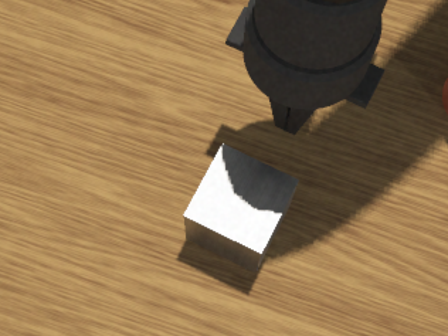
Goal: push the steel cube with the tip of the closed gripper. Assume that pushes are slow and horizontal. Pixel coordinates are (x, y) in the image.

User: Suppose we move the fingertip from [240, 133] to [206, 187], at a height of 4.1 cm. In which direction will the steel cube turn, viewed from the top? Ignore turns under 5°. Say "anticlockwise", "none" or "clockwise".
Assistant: anticlockwise
